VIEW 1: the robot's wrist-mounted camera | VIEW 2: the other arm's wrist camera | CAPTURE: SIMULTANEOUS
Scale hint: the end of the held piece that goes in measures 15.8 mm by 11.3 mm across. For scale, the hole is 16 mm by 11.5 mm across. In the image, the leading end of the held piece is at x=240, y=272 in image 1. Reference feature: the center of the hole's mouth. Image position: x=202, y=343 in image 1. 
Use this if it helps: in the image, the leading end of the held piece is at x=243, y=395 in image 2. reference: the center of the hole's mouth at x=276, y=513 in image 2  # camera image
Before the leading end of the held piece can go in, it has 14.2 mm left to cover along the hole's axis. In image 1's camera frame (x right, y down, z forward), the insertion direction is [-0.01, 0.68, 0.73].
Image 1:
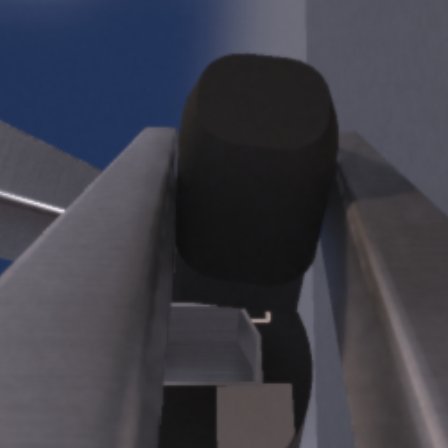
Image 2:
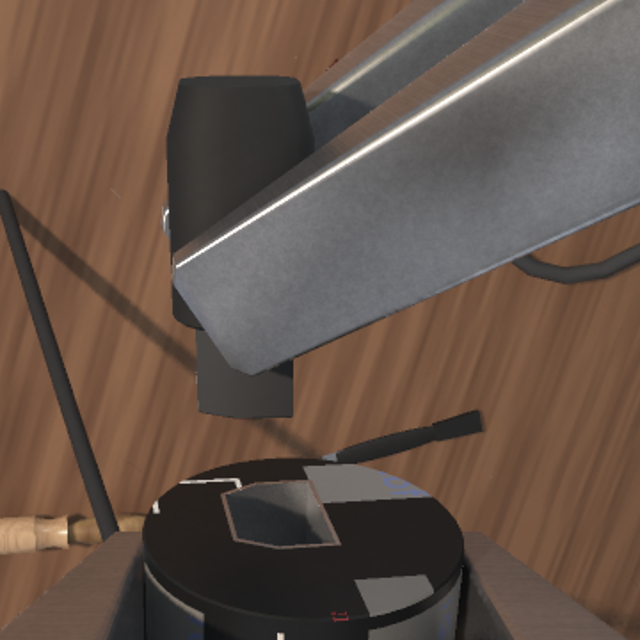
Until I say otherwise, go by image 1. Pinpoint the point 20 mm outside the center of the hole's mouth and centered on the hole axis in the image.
x=204, y=275
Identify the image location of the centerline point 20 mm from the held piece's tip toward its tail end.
x=251, y=189
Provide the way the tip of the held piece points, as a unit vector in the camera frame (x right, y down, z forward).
[-0.04, 0.70, 0.71]
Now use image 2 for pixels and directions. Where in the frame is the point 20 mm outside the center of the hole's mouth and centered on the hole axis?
x=281, y=365
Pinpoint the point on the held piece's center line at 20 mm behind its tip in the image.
x=241, y=237
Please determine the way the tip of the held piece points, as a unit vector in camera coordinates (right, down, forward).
[0.01, 0.93, 0.36]
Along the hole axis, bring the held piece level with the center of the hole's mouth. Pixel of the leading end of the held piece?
x=241, y=495
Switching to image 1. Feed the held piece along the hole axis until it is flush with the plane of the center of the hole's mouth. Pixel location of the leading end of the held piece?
x=236, y=319
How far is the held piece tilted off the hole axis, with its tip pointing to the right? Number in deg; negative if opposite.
-2
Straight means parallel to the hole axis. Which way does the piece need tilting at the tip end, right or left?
Right
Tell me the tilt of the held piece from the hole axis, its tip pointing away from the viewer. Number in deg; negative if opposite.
-2
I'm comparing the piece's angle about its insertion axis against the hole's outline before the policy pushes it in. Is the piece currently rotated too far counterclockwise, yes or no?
No.
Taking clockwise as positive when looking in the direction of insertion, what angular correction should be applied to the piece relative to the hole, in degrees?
-7°
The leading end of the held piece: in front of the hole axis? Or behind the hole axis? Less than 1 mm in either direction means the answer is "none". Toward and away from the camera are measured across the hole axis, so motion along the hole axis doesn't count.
Behind
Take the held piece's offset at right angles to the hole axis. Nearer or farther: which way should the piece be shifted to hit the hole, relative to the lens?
Nearer
